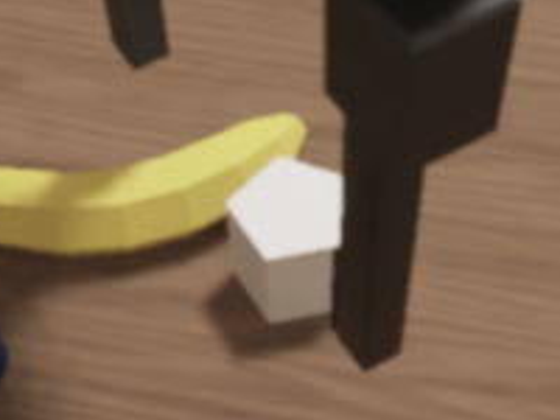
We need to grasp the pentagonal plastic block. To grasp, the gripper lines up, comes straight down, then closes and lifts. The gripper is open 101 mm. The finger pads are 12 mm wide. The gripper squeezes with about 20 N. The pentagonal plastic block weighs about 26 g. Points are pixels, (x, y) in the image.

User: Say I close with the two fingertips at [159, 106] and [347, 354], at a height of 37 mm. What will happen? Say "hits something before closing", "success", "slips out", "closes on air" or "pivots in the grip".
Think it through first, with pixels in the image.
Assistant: Way in: clear.
Between the pads: nothing. They close 4 mm short of it.
Answer: closes on air
